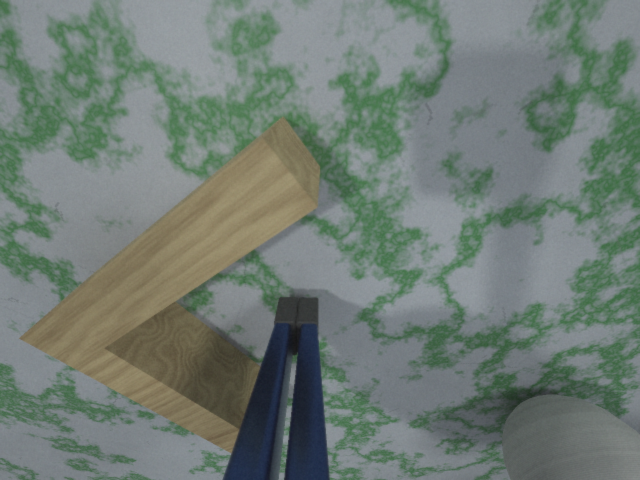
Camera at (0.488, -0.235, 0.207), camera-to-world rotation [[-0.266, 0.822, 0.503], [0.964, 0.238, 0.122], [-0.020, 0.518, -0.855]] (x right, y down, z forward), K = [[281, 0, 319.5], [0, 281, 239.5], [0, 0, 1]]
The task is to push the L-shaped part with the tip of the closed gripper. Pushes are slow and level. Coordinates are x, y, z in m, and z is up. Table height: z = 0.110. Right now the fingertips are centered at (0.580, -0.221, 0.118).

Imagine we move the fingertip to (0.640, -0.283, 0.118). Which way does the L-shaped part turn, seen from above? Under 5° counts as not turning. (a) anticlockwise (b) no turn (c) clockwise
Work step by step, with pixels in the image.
The push goes from (299, 313) to (157, 368).
In the image, it goes mostly left.
The center of mass is at (187, 319). Projected to the push's height, it's at (196, 303).
The push's line passes below the center of mass.
Pushing left, below the center of mass, turns it clockwise.
Answer: c
